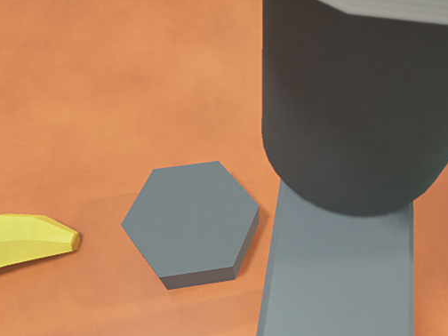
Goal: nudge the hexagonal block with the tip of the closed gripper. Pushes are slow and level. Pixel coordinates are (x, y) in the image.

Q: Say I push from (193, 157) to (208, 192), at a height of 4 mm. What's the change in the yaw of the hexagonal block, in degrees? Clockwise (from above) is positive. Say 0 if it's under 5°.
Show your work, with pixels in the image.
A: In the image, it goes mostly down.
The center of mass is at (193, 223). Projected to the push's height, it's at (195, 228).
The push's line passes right of the center of mass.
Pushing down, right of the center of mass, turns it clockwise.
Answer: 15
